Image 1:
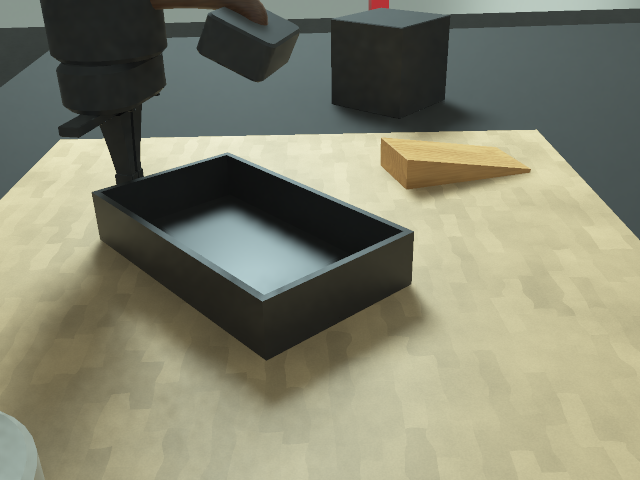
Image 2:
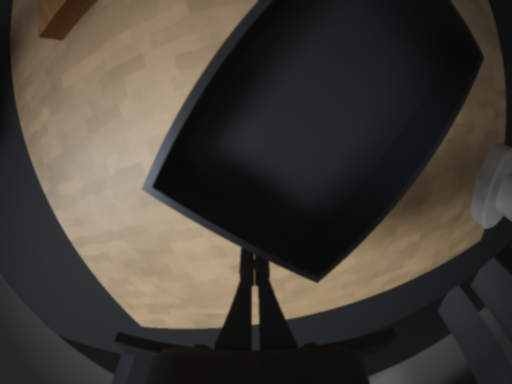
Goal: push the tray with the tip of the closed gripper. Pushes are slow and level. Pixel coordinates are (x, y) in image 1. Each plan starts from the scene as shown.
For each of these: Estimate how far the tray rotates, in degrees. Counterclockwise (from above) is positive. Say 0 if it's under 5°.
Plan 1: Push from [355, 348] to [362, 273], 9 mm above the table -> 15
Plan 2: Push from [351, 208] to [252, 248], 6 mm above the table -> 0
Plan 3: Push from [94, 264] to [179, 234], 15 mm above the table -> -14
